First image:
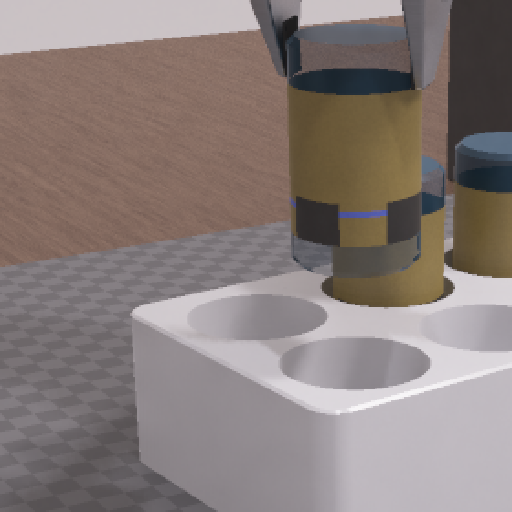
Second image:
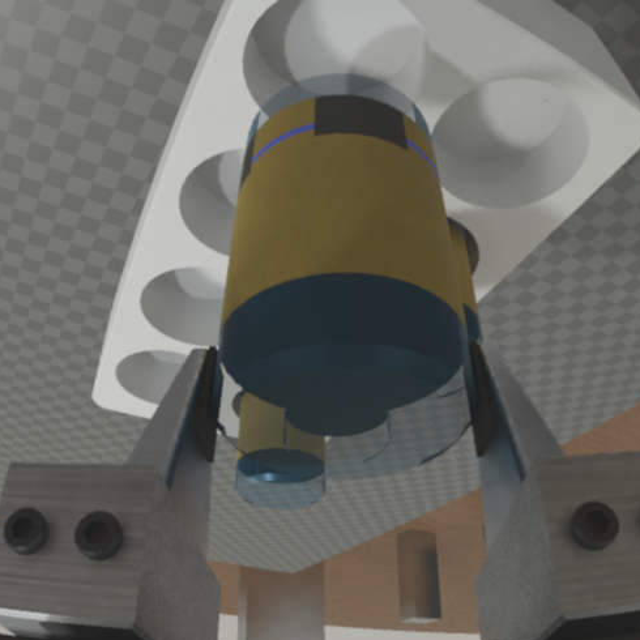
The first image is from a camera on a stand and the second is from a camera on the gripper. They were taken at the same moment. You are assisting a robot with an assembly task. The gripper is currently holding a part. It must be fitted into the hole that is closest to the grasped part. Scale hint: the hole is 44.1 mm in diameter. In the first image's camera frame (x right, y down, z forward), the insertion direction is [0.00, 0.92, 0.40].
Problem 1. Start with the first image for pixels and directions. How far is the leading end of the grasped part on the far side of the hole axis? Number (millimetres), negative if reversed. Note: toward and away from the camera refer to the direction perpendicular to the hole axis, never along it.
1.3

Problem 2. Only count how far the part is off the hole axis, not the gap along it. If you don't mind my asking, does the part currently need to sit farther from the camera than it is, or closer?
closer
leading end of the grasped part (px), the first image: x=355, y=260
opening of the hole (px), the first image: x=354, y=362
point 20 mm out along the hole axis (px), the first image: x=354, y=296
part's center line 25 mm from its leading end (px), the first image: x=355, y=173
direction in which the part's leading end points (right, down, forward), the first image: [0.00, 0.91, 0.40]
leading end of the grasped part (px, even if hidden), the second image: x=339, y=146
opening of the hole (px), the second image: x=337, y=67
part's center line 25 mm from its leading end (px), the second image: x=340, y=233
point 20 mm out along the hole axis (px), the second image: x=337, y=113
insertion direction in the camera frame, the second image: [-0.02, -0.85, 0.53]
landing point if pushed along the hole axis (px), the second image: x=337, y=72
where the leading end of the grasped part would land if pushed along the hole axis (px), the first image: x=356, y=360
